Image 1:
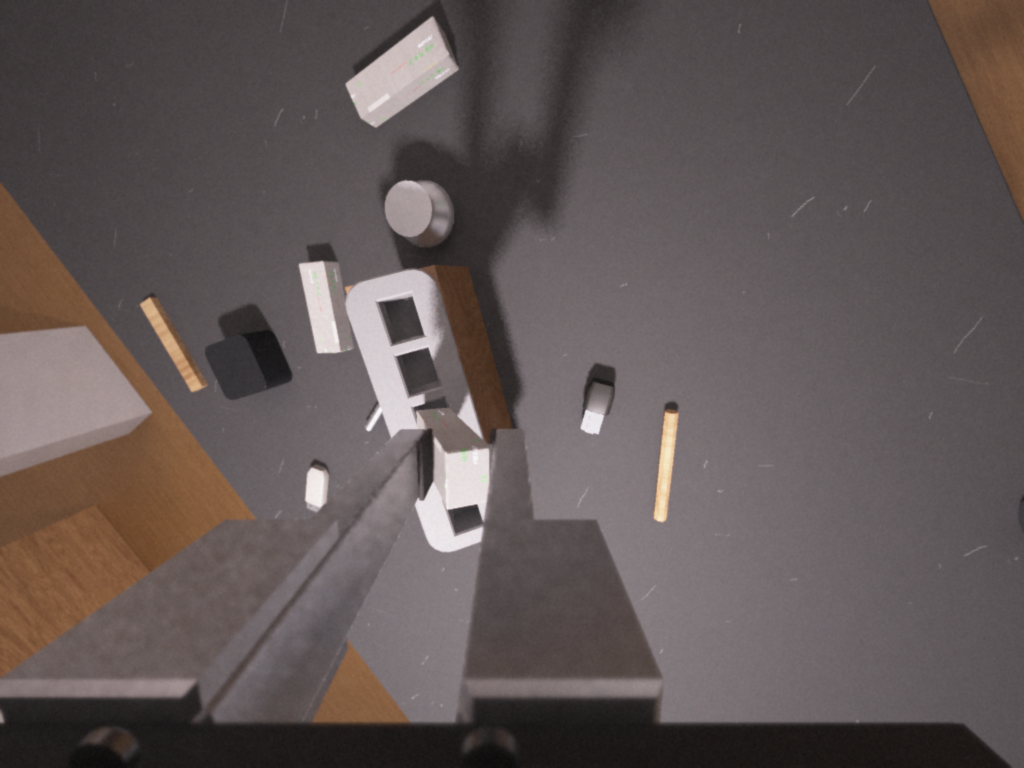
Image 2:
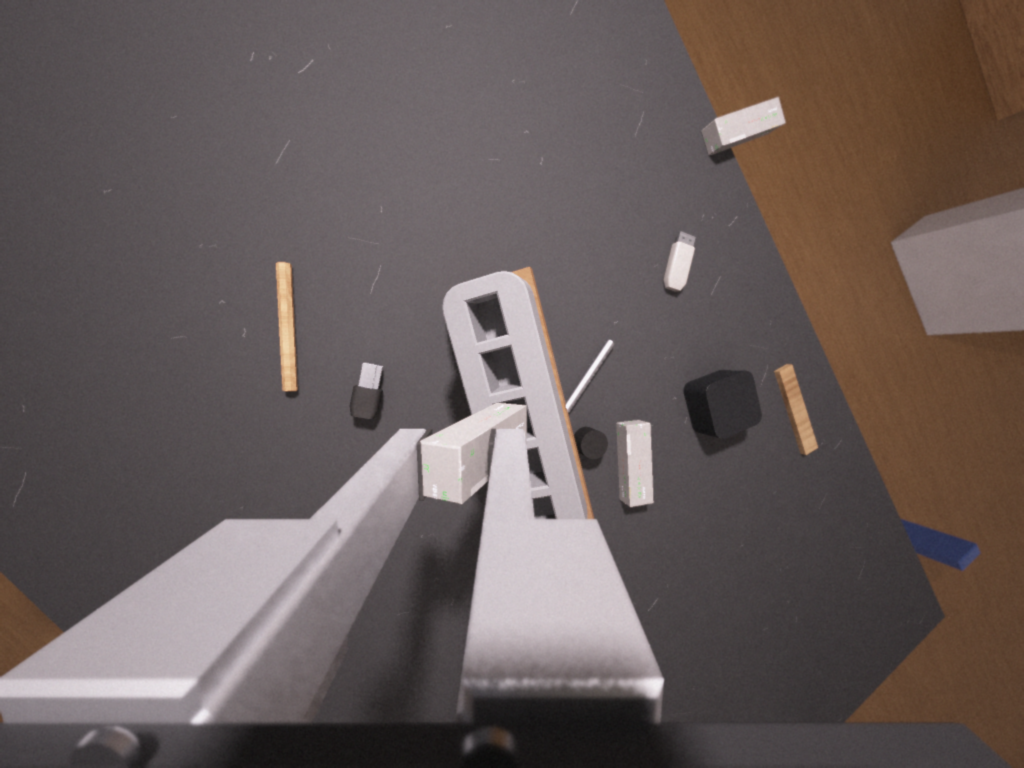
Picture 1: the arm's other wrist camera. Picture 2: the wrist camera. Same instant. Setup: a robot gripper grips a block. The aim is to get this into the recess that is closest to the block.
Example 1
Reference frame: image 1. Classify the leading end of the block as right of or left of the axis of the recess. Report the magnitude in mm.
0.5 mm left
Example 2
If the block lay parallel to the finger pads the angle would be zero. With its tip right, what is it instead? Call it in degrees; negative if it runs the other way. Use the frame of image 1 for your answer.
-22
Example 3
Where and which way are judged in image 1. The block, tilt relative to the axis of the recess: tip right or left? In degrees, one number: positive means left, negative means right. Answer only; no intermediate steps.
12
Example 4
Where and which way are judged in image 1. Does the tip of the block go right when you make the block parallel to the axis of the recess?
Yes
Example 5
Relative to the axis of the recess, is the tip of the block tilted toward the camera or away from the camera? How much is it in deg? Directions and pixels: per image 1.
1 deg away
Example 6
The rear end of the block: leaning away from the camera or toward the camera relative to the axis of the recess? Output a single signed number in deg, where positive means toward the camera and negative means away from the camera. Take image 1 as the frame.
1
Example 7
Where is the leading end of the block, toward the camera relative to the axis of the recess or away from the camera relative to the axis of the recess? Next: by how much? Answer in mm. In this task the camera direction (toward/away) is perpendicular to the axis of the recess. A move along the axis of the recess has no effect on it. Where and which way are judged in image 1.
1.2 mm away
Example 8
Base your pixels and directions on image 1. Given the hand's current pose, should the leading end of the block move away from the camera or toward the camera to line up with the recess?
Toward
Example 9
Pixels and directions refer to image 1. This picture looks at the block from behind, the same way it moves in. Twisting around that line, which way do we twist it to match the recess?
Counterclockwise.
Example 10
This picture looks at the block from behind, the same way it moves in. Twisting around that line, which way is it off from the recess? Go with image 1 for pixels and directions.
Clockwise.
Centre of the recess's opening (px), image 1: x=434, y=421
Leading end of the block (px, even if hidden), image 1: x=433, y=428
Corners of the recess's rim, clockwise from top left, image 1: x=412, y=407, x=444, y=397, x=456, y=435, x=425, y=445
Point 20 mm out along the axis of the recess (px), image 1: x=434, y=433
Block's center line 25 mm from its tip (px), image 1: x=444, y=444
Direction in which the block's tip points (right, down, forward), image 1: [-0.38, -0.15, 0.91]
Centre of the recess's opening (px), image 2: x=513, y=421
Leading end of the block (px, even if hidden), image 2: x=511, y=424
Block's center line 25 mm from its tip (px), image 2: x=489, y=439
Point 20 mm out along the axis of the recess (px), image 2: x=505, y=433
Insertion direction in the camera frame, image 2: [0.18, -0.17, 0.97]
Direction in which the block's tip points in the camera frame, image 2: [0.38, -0.16, 0.91]
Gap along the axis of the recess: 8.7 mm
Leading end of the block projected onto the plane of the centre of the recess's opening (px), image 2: x=515, y=419
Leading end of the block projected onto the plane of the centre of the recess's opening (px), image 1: x=433, y=423
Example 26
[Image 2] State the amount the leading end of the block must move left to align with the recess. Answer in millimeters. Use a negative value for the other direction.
0.6
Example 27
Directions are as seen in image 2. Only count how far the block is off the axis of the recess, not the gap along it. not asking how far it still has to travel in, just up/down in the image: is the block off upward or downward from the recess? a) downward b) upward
b
